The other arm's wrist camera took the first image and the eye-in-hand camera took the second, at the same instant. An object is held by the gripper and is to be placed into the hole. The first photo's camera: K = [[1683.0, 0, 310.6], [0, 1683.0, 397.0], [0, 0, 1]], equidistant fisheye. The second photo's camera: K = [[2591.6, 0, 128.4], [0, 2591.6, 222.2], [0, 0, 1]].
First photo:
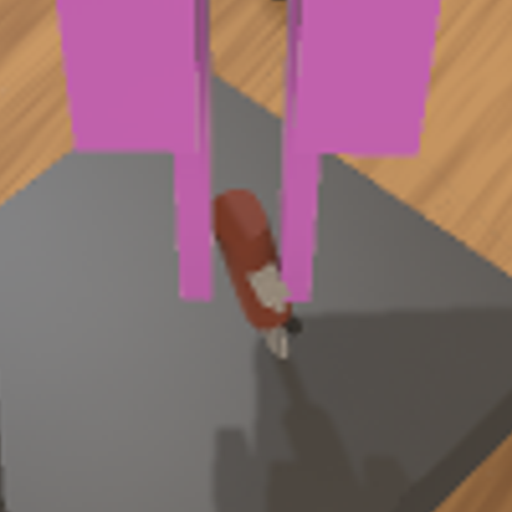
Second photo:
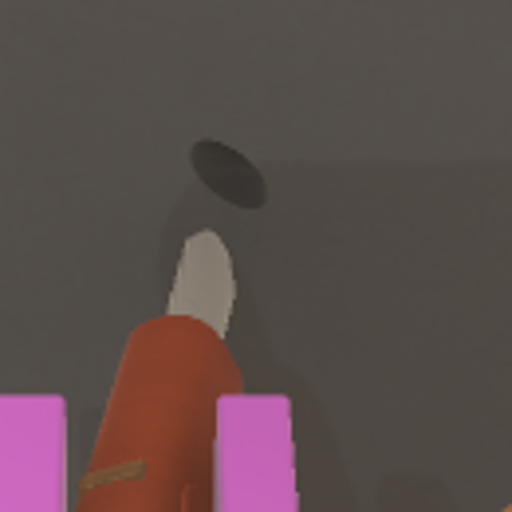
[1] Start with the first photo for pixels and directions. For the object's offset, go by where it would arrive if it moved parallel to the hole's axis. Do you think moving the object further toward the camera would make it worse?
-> Yes

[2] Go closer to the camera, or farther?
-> Farther.

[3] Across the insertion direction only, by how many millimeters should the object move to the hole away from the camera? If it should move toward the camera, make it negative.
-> +5.8 mm

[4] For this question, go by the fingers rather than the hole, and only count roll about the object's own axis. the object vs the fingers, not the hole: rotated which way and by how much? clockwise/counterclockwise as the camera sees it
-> counterclockwise, 27°

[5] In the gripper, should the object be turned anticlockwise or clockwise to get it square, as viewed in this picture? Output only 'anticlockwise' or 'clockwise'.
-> clockwise

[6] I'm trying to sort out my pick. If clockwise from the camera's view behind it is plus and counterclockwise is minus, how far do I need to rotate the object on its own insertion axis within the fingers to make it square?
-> 27°

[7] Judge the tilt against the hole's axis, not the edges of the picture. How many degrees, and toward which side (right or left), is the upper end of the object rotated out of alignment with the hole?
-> 8° to the left

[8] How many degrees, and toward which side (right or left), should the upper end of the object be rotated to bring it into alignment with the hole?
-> 8° to the right

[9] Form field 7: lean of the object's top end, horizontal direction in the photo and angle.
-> Left, 8°

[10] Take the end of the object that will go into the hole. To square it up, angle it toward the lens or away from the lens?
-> Toward the lens

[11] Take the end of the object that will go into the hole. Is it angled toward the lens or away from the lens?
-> Away from the lens

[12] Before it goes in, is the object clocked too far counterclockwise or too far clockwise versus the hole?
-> clockwise

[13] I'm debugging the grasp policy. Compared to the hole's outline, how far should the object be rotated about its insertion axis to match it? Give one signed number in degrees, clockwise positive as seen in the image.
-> -21°

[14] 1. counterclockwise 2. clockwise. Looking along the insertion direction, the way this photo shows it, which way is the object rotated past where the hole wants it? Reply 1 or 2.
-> 2

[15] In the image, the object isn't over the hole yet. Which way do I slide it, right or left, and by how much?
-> Right, 1.1 mm

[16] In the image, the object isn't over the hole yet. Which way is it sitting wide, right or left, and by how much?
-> Left, 1.1 mm

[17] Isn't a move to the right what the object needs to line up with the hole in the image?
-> Yes
